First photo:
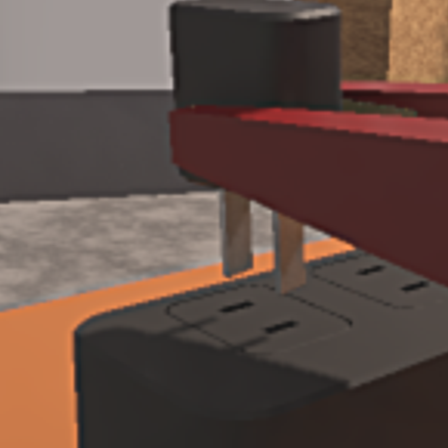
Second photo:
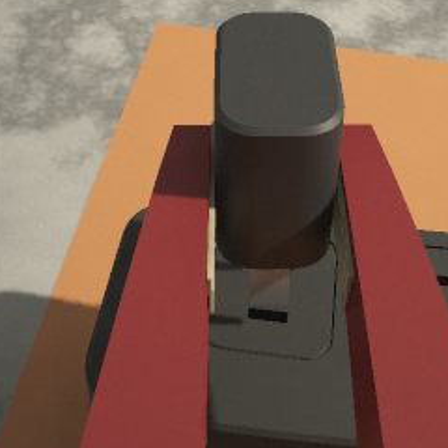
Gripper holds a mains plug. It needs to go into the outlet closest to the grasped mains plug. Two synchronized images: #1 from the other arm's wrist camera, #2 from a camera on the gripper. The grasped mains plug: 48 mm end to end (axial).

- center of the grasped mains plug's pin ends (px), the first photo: (263, 281)
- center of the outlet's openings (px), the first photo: (258, 316)
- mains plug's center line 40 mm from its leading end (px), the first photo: (255, 55)
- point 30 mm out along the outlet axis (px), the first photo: (260, 155)
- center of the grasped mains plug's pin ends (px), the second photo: (268, 274)
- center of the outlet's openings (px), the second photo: (271, 288)
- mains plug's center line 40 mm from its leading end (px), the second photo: (275, 108)
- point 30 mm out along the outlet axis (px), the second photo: (287, 180)
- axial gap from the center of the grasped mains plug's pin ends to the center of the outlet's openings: 7.7 mm
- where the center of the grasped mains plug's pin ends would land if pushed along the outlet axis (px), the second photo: (264, 298)
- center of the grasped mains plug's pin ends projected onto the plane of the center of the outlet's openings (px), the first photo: (263, 322)
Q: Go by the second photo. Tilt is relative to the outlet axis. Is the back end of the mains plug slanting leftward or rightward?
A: It slants leftward.
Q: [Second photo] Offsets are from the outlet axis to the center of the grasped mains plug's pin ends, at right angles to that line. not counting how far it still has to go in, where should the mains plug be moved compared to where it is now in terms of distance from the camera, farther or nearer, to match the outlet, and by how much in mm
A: farther, 2.6 mm
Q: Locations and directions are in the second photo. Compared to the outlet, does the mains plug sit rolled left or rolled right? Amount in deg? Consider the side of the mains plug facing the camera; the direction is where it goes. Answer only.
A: right, 7°
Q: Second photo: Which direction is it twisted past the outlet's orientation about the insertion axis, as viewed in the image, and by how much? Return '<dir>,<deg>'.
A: counterclockwise,7
